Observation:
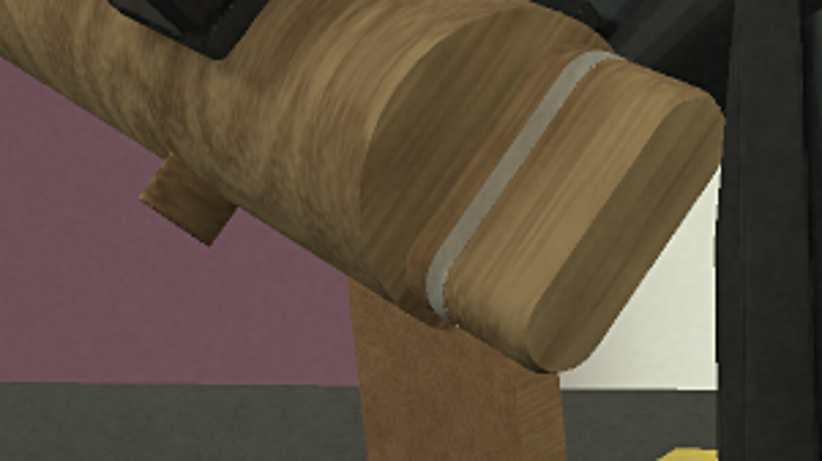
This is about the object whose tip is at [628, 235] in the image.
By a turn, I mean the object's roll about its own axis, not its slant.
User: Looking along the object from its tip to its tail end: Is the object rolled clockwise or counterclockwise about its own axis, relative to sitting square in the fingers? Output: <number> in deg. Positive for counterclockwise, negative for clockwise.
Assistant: 4
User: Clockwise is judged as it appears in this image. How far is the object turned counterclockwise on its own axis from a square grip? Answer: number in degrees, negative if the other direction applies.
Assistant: 4
